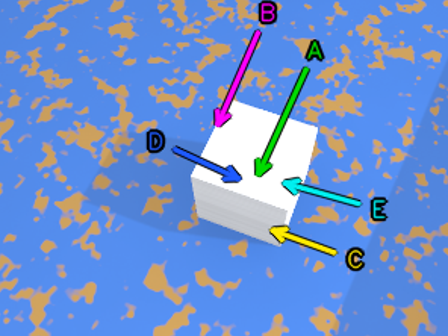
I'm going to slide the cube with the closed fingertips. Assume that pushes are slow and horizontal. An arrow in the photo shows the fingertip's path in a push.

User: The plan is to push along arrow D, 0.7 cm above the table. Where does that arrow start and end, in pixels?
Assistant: From (174, 149) to (238, 178)

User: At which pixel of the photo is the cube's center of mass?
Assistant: (255, 174)

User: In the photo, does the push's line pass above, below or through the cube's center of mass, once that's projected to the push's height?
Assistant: Through it

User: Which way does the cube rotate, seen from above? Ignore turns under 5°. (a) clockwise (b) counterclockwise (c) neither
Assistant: c
